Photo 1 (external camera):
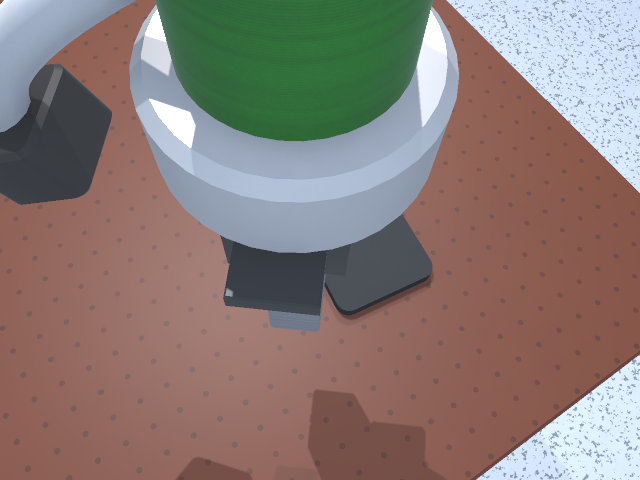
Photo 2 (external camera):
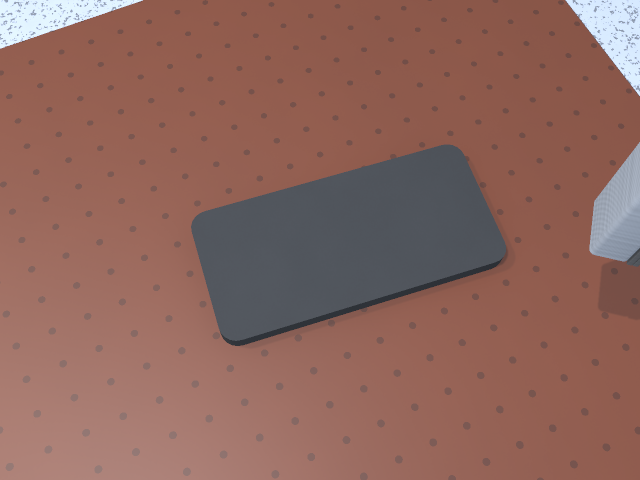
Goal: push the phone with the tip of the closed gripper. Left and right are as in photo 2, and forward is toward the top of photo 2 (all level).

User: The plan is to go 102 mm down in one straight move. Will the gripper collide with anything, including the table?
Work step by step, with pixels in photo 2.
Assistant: Path of the gripper's tip: (634, 237) to (546, 327)
Height above the table: 93 mm to -9 mm
After 93 mm, a finger hits the table at (552, 344).
Answer: Yes
